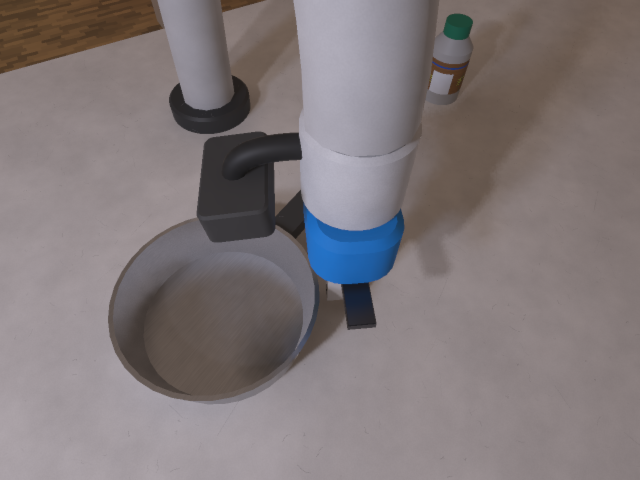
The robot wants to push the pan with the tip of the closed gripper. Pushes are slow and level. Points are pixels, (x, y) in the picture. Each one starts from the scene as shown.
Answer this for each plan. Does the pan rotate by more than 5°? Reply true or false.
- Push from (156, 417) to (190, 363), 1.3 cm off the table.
false
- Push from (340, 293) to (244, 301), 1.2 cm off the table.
false
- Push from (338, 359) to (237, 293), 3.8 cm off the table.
false
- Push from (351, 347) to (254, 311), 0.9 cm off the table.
false
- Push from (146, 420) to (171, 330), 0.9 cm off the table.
true
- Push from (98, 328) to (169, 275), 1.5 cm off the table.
true
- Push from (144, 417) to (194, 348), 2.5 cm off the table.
false
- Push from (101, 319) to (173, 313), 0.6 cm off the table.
false
